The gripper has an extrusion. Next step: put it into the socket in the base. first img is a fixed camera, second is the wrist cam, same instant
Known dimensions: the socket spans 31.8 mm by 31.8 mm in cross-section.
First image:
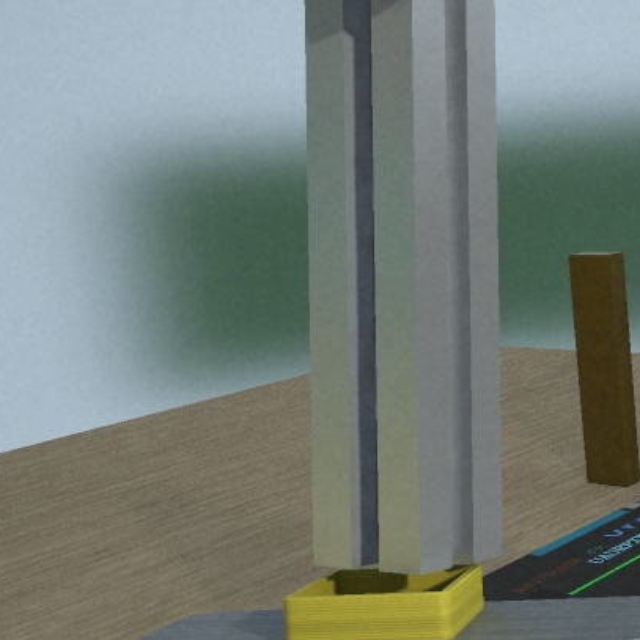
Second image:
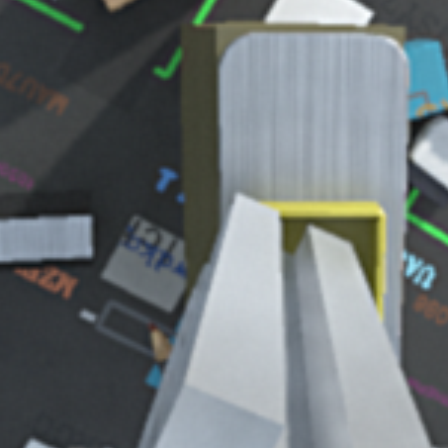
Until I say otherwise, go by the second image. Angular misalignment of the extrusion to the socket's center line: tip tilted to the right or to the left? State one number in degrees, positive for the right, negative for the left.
0
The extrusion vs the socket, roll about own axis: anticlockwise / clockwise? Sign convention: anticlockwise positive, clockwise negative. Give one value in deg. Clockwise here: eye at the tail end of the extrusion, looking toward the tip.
-24
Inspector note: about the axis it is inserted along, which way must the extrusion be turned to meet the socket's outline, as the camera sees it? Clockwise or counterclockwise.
counterclockwise
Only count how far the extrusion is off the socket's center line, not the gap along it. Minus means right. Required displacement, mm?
-11 mm
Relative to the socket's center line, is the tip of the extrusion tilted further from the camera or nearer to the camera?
Further
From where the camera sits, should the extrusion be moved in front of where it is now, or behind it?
behind
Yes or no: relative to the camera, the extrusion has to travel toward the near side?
No
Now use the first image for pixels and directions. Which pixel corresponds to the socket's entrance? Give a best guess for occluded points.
[387, 580]
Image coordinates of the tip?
[409, 560]
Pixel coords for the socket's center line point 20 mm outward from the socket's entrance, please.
[381, 488]
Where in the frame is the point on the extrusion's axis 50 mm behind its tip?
[406, 338]
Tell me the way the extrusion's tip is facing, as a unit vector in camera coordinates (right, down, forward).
[0.01, 1.00, 0.01]
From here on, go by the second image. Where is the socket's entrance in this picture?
[313, 279]
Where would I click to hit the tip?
[268, 273]
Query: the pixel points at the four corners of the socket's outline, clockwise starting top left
[248, 216], [379, 217], [374, 340], [249, 340]
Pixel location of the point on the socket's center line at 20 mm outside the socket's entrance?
[317, 304]
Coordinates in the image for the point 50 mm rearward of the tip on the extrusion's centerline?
[266, 332]
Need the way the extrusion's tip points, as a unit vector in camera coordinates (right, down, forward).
[0.01, -0.27, 0.96]
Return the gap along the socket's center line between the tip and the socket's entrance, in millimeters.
2 mm
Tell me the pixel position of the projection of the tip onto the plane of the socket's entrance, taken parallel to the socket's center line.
[268, 271]
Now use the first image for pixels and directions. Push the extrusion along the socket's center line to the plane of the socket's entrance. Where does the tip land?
[410, 570]
